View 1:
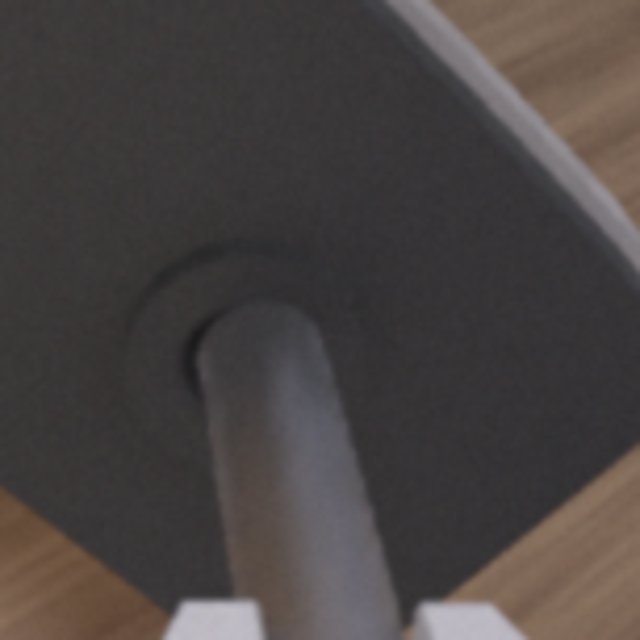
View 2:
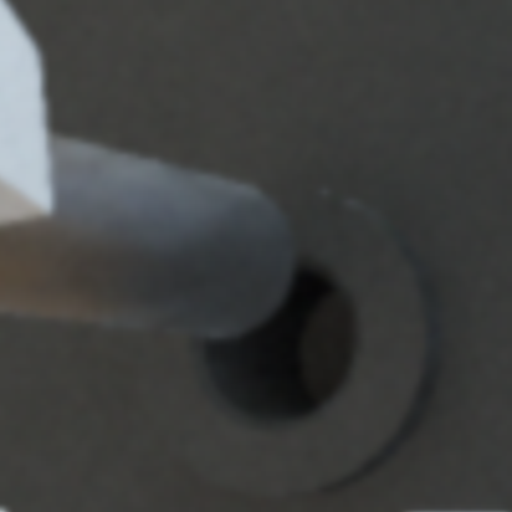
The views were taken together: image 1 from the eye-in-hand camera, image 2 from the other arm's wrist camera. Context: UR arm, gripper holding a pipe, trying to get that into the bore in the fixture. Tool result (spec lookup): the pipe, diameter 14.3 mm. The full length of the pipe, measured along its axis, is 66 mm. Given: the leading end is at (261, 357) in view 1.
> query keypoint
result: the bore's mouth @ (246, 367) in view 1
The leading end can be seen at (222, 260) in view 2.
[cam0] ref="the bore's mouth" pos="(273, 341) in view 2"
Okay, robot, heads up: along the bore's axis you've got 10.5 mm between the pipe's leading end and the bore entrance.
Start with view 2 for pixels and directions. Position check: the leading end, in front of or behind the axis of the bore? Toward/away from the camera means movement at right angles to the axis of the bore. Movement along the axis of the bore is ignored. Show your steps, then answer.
View 2: leading end at (222, 260), bore at (273, 341)
View 1: leading end at (261, 357), bore at (246, 367)
Let g be the gap along the axis, d the offset away from view 2's camera, and s the offset downward in view 2
s ≈ -6.8 mm
In view 2 it looks 5.6 mm out along the axis: 0.4 g + 0.92 d + 0.04 s = 5.6
In view 1 it looks -0.7 mm out along the axis: 0.49 g - 0.45 d + 0.75 s = -0.7
Solving: g = 10.6 mm, d = 1.8 mm
Answer: Behind
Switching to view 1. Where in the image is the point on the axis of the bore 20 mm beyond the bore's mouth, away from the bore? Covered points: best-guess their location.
(264, 454)
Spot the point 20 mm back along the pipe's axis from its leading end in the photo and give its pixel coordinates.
(282, 450)
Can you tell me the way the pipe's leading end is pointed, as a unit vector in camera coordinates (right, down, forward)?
[0.01, -0.58, 0.81]
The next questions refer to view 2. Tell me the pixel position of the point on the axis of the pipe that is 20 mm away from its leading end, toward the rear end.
(122, 241)
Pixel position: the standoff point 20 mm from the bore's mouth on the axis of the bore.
(183, 330)
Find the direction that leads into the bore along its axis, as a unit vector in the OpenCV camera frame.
[0.58, 0.00, 0.82]
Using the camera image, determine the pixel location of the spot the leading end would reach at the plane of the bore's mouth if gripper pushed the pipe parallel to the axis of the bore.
(268, 268)
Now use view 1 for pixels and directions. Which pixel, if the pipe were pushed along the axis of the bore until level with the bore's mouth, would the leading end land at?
(251, 315)
